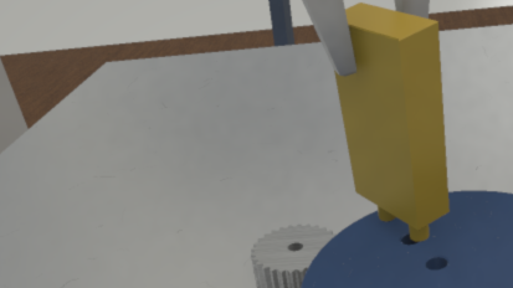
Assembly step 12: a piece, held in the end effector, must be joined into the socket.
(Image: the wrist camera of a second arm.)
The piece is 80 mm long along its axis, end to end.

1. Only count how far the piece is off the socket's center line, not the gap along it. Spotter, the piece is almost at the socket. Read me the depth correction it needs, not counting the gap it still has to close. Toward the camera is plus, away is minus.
+17 mm

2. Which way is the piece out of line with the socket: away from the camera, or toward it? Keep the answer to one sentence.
It is out of line away from the camera.

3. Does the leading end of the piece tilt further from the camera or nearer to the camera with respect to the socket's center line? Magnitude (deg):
3° further

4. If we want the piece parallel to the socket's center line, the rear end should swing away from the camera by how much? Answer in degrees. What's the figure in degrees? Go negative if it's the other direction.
3

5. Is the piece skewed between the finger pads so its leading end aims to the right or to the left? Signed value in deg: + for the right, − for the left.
-1

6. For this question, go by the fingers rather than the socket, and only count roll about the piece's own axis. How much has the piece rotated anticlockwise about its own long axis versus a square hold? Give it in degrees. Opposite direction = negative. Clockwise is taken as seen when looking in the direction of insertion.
19

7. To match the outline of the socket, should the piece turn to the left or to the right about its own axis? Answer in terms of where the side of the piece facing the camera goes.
Left

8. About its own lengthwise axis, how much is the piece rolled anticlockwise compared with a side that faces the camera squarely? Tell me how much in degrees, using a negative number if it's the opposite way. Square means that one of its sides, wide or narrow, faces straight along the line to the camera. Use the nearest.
35
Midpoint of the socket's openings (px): [423, 249]
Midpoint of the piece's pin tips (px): [403, 226]
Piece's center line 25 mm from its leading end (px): [396, 172]

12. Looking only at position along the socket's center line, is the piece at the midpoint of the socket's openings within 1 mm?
Yes
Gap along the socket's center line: 1 mm
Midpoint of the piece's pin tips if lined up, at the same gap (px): [423, 247]
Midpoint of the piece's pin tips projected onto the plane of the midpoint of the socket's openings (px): [403, 228]
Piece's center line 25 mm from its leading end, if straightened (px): [394, 171]
